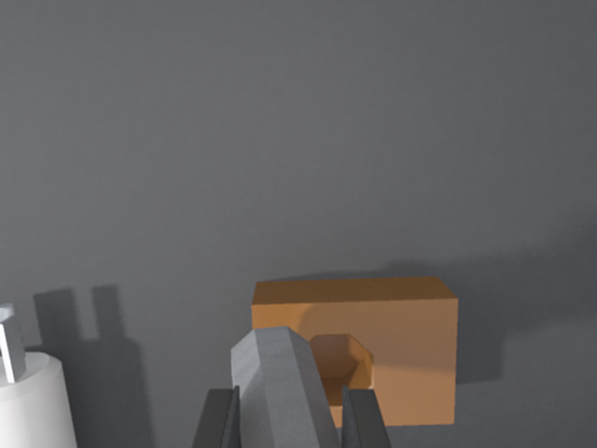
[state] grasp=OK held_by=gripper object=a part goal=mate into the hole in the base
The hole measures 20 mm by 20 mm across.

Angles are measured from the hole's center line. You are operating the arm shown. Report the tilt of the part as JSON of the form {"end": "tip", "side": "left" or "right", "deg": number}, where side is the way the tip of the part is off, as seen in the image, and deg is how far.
{"end": "tip", "side": "left", "deg": 9}
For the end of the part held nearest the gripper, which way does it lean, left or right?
right
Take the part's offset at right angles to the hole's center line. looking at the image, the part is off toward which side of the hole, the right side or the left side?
the left side
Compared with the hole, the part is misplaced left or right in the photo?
Left
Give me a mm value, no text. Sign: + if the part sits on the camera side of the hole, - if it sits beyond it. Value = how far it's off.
11.8
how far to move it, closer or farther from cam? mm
farther, 11.8 mm
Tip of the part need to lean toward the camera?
No
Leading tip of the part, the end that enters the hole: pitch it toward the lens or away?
Away
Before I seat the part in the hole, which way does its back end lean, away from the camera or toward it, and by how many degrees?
Away from the camera, by 17 degrees.
